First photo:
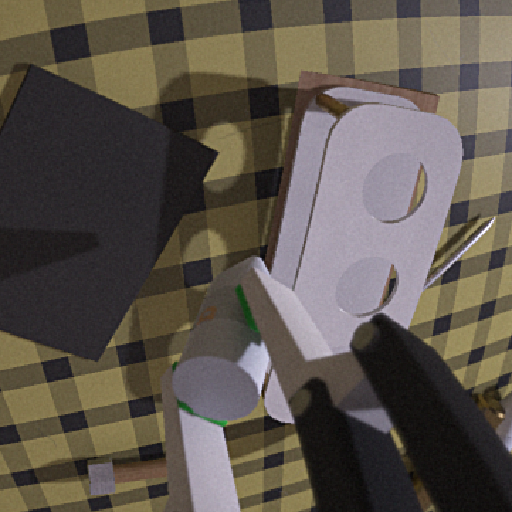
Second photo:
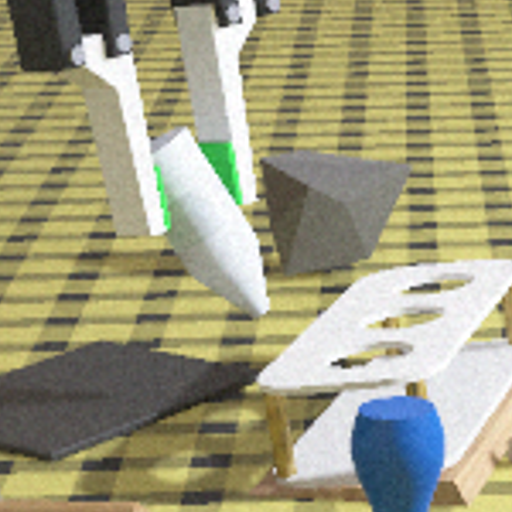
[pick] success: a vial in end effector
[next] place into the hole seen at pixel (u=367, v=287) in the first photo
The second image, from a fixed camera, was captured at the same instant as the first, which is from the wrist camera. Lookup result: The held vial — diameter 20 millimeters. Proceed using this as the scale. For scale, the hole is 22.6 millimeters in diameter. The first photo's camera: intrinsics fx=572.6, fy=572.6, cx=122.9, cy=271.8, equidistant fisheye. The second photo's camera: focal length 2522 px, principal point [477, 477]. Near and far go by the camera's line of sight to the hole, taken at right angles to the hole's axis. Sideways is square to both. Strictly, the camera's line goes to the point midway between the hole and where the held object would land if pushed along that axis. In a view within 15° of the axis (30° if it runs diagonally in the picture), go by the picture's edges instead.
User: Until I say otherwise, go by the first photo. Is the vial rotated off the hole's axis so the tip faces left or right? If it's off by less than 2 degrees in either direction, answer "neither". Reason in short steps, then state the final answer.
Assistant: Tip at [255, 263]
50 mm back along its center line: [217, 383]
If it were straight, that would be at [304, 370]
The difference has a component of 80.8 px left
At about 4.45 px/mm, that's 80.8 / 4.45 = 18.2 mm
Its back end leans asin(18.2 / 50) = 21° that way, so its tip points right
Answer: right

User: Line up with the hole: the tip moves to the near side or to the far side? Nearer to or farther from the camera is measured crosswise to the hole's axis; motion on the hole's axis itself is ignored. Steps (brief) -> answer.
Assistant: The first photo: tip at [255, 263], hole at [367, 287]
The second photo: tip at [261, 312], hole at [403, 317]
Let g be the gap along the axis, d the offset away from the first photo's camera, and s the offset to the right in the first photo
s ≈ -25.4 mm
In the first photo it looks -25.5 mm out along the axis: 0.63 g + 0.77 d + 0.08 s = -25.5
In the second photo it looks 7.1 mm out along the axis: 0.97 g - 0.21 d + 0.1 s = 7.1
Solving: g = 2.8 mm, d = -32.8 mm
Answer: far side
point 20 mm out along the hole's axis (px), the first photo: [392, 322]
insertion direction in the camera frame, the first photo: [-0.03, -0.48, 0.88]
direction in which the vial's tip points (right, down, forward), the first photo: [0.34, -0.55, 0.76]
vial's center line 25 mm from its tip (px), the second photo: [209, 234]
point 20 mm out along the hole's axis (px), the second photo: [391, 242]
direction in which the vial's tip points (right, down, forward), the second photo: [0.51, 0.80, 0.32]
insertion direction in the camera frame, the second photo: [0.14, 0.94, 0.30]
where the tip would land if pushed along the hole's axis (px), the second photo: [262, 323]
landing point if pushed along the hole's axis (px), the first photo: [252, 258]
